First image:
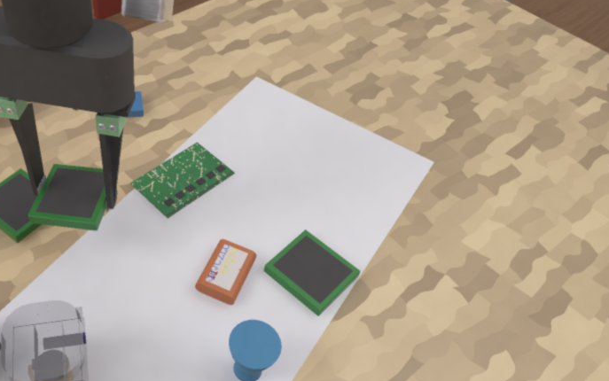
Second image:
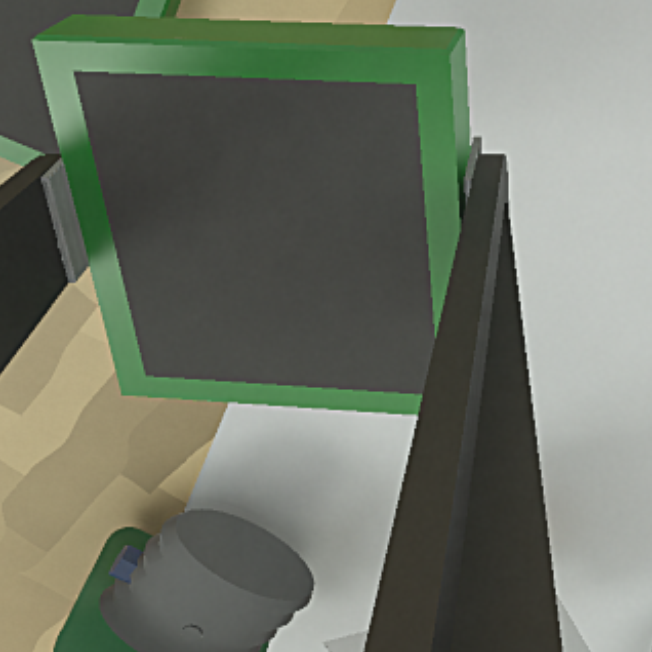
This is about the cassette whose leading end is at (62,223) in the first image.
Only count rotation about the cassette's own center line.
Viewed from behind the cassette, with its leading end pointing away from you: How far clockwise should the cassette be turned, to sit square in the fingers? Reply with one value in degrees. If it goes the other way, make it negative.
-5.6

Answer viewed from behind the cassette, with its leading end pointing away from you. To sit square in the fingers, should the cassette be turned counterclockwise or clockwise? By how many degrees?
5.6° counterclockwise

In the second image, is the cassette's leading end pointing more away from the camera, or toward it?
away
